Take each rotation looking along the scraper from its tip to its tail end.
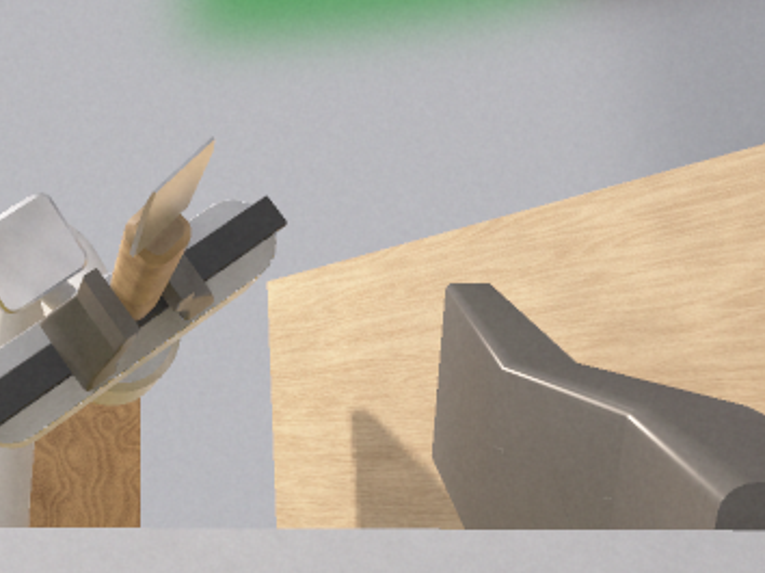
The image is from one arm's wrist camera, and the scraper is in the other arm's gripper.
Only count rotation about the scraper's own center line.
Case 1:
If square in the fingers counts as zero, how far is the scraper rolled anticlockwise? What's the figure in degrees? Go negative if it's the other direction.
9
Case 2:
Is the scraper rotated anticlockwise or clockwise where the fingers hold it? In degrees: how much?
9° anticlockwise
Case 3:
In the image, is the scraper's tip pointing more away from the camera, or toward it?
toward
